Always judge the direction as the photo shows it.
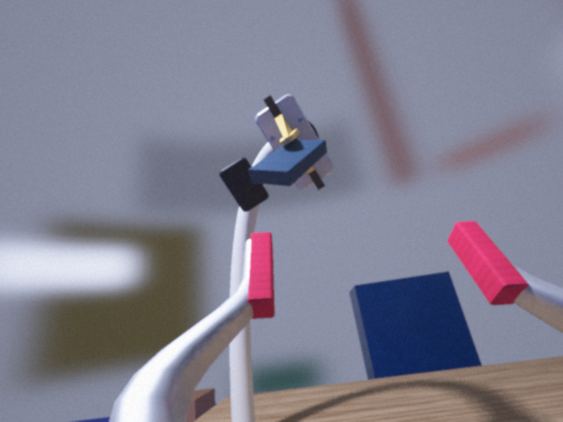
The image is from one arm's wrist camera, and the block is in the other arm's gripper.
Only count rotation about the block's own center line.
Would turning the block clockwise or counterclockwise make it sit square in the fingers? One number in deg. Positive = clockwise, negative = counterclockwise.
-26
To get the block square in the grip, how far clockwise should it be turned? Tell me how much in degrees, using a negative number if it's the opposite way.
-26
